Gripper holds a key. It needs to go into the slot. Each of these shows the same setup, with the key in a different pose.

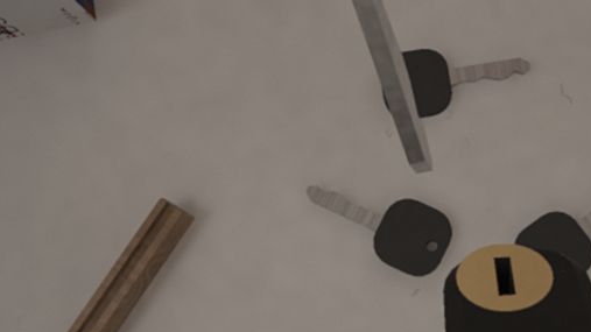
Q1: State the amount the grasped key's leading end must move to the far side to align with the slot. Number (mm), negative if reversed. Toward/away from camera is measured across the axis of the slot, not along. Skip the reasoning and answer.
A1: 0.3
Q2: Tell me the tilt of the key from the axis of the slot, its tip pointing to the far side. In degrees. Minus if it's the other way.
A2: 1
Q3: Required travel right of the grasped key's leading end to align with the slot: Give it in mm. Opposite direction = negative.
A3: 9.3
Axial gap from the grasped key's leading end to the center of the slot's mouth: 18.0 mm

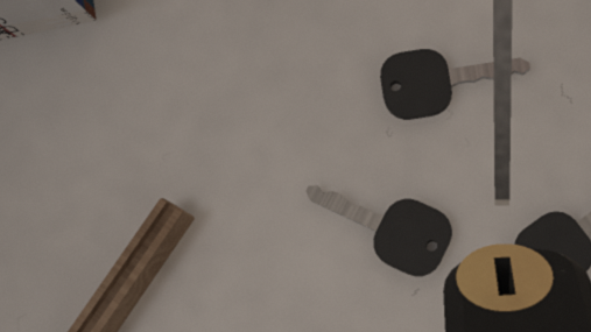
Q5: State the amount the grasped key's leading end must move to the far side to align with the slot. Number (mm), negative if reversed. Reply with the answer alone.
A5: -3.7
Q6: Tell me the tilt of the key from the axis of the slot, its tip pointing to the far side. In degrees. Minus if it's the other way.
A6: 2
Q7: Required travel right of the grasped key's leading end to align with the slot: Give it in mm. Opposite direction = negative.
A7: 0.4
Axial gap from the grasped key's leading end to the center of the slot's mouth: 9.8 mm

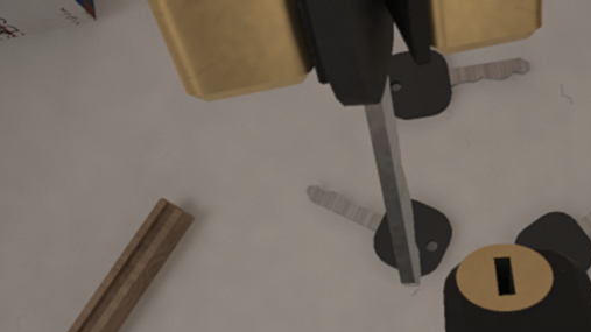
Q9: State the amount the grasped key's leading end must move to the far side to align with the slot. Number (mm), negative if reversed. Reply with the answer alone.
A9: 0.3
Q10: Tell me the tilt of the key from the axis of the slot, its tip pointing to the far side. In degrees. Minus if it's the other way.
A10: 0
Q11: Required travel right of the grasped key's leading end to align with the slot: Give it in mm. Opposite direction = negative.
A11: 12.1
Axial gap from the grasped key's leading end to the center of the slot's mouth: 0.2 mm

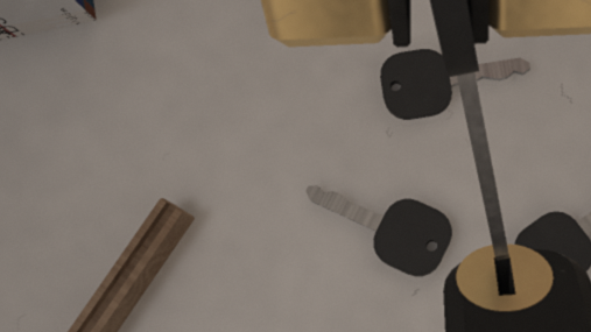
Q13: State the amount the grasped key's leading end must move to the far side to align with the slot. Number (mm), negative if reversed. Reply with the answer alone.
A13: -2.3
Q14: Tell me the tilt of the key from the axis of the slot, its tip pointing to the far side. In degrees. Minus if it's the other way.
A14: 1
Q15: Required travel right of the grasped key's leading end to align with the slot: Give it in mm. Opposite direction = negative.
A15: 0.3
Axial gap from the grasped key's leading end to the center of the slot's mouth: 1.9 mm

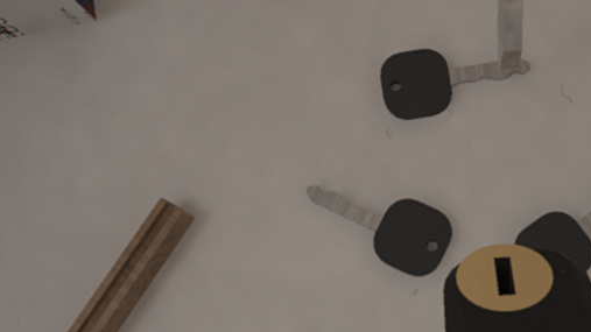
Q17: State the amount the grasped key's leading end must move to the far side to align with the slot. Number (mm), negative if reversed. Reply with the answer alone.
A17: 0.0
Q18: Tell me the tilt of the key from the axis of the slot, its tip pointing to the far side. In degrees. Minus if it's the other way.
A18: 0
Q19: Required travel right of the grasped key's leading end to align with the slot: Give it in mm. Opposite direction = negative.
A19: 0.0
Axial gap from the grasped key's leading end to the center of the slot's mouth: 29.8 mm

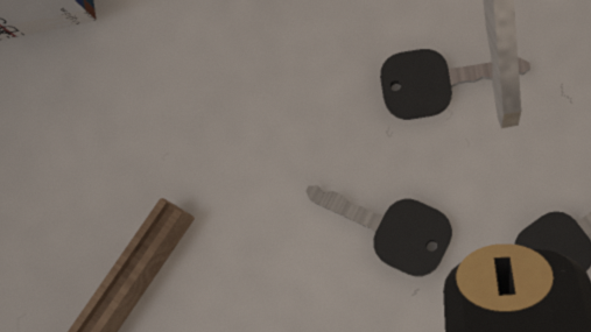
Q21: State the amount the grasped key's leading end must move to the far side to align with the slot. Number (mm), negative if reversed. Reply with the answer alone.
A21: 1.5
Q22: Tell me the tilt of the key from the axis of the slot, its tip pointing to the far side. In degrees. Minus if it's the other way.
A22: 0
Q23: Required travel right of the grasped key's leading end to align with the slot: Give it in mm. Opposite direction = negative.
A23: -0.1
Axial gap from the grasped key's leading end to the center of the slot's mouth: 24.1 mm

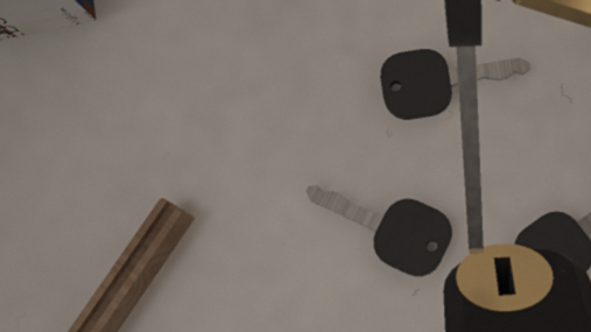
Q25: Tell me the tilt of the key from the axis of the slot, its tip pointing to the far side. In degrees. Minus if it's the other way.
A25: 0
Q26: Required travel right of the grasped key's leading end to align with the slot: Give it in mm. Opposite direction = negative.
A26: 3.7
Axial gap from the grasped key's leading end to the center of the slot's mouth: 5.0 mm

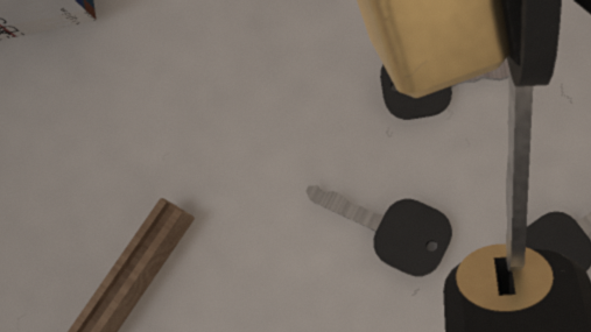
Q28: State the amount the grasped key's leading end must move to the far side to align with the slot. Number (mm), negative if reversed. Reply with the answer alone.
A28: -2.0
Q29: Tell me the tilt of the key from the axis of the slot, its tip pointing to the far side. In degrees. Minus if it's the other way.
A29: 0
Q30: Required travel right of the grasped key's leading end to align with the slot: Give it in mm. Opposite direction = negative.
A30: -1.2
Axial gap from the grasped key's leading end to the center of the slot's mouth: 0.1 mm
